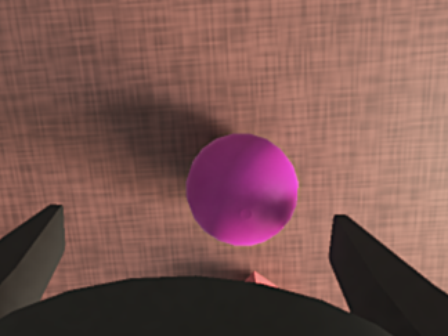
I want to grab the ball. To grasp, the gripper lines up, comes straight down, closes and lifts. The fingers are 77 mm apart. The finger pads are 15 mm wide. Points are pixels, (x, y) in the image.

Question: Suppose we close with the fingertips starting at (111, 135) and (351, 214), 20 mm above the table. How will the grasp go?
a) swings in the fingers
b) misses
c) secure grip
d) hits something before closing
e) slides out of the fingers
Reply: c
